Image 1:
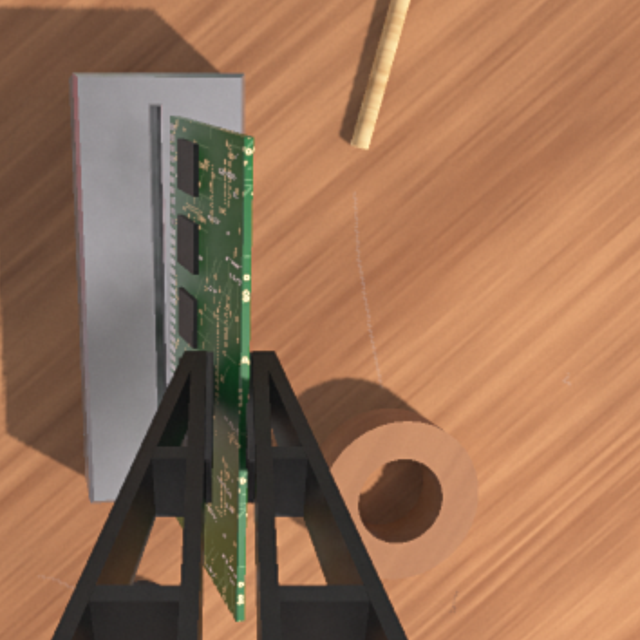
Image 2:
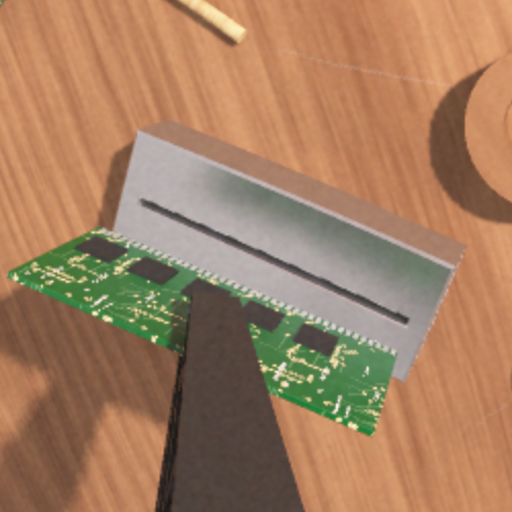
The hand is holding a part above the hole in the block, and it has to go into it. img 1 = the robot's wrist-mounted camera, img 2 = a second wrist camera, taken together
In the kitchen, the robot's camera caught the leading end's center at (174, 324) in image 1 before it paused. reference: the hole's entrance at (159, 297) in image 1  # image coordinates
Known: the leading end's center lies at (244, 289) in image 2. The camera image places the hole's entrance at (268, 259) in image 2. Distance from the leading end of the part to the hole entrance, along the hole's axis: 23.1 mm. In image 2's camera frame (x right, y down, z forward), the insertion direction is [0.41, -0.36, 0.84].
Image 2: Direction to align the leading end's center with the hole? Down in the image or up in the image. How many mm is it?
Up, 1 mm
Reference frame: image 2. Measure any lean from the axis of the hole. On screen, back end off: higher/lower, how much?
Higher, 4°
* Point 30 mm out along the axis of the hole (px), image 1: (178, 319)
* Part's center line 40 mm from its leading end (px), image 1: (231, 383)
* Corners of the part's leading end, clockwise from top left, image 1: (169, 125), (177, 125), (178, 501), (171, 502)
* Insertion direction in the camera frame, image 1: [-0.19, -0.21, 0.96]
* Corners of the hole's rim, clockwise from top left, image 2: (143, 199), (404, 317), (401, 324), (142, 206)
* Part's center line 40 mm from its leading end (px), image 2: (193, 339)
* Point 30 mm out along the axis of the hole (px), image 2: (225, 294)
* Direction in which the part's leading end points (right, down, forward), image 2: [0.30, -0.30, 0.90]
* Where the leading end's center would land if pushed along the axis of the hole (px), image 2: (275, 262)
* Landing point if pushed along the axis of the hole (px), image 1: (160, 307)
